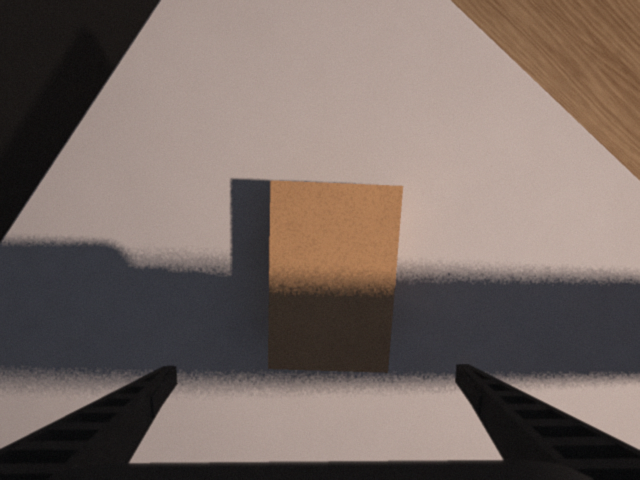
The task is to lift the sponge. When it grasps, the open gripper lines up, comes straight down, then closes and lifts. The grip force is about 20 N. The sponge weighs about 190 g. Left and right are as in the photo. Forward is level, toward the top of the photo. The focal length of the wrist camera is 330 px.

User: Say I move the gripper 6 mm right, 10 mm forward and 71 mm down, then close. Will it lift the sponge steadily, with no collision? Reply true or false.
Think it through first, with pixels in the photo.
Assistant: Open fingertips: [240, 285] and [415, 284]
Their height above the table: 34 mm
Way in: clear.
Between the pads: nothing. They close 3 mm short of it.
Answer: false
